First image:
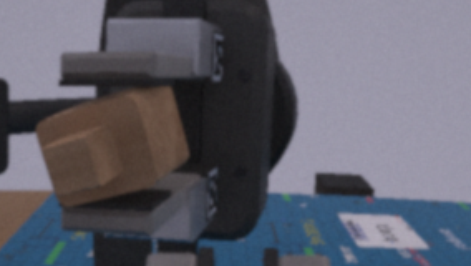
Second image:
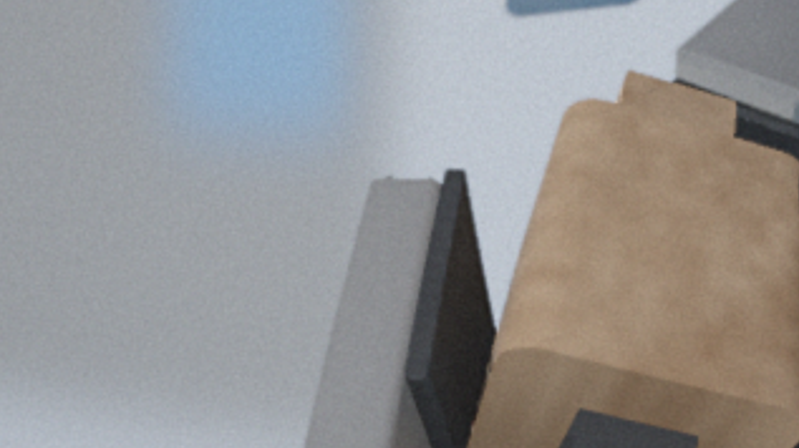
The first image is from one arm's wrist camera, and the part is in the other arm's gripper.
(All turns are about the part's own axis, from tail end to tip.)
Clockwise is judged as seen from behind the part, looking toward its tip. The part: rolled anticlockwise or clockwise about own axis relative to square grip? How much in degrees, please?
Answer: 16.0° clockwise
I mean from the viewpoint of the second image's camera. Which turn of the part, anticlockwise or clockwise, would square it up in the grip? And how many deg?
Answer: 16.0° anticlockwise
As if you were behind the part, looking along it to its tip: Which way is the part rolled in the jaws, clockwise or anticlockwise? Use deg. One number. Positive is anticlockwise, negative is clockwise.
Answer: -16.0
